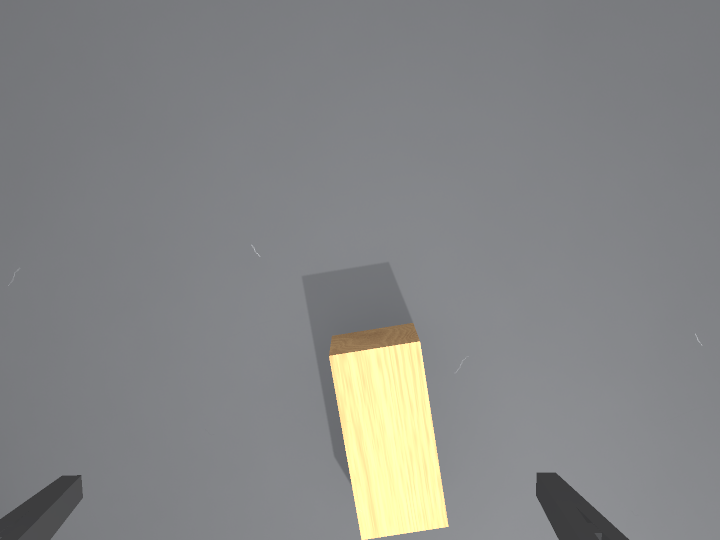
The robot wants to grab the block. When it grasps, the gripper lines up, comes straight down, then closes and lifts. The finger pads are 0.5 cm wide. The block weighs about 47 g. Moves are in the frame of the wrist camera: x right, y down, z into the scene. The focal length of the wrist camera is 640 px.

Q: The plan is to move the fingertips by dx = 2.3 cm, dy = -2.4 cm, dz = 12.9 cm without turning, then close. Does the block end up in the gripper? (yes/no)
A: no

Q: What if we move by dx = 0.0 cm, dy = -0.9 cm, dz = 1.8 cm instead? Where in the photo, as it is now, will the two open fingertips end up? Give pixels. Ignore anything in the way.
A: (115, 423) and (515, 421)
